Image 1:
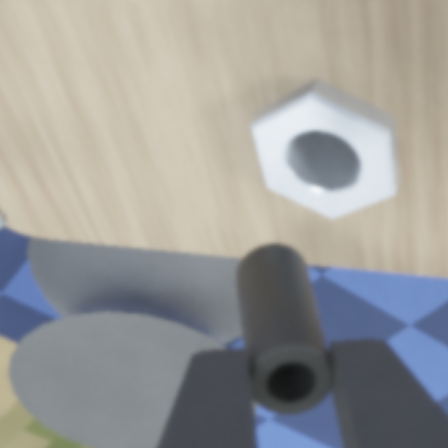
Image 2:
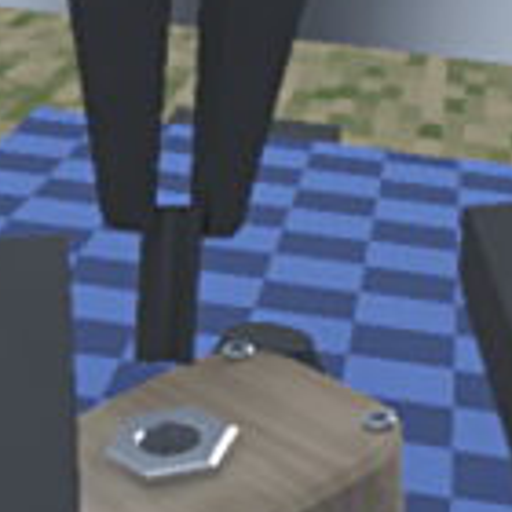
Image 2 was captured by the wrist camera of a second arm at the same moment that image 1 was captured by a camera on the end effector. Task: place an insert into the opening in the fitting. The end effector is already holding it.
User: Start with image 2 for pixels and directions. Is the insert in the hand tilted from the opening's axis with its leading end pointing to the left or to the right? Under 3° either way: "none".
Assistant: Left

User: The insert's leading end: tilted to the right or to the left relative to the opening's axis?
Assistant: Left

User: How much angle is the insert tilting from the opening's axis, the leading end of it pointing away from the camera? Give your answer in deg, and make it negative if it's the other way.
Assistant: -30

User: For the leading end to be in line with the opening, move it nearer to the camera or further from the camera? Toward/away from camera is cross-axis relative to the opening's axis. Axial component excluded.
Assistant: Further

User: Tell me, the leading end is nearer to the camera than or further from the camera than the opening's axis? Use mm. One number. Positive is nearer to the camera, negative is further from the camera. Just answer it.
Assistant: 3.8

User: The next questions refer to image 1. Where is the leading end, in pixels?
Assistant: (271, 276)

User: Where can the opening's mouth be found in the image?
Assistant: (322, 162)

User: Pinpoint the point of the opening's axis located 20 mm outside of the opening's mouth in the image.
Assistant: (262, 311)

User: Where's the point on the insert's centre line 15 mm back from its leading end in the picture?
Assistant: (286, 358)

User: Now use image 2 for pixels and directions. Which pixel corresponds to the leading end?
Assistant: (163, 363)

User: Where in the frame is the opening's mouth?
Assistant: (170, 437)

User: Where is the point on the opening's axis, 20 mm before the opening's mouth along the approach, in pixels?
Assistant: (153, 297)

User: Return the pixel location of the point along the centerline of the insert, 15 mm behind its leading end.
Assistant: (171, 238)

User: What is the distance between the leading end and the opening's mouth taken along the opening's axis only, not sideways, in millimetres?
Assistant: 12.9 mm

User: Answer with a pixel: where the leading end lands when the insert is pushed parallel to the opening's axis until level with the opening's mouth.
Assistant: (174, 453)

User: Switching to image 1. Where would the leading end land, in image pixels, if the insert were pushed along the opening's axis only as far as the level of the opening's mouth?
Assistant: (308, 185)

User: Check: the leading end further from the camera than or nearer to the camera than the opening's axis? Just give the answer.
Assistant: Further

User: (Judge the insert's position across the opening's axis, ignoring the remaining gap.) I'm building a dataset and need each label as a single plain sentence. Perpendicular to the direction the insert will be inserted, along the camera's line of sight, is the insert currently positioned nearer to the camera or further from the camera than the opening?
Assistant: It is positioned further from the camera.
